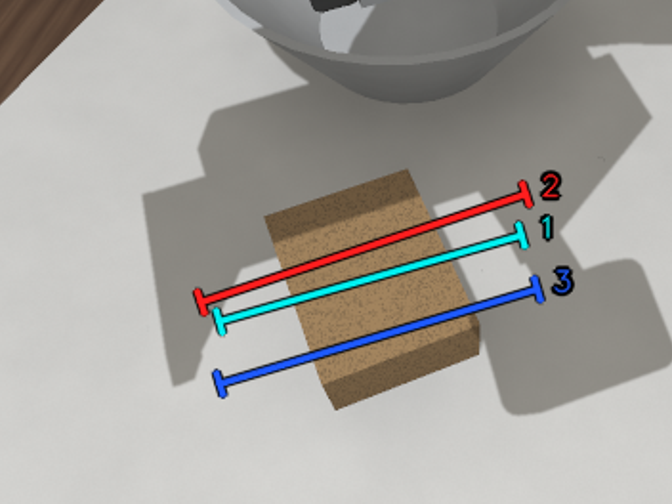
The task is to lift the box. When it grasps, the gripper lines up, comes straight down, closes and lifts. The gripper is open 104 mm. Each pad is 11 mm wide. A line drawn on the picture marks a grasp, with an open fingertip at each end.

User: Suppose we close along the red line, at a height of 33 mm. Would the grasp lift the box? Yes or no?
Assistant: No
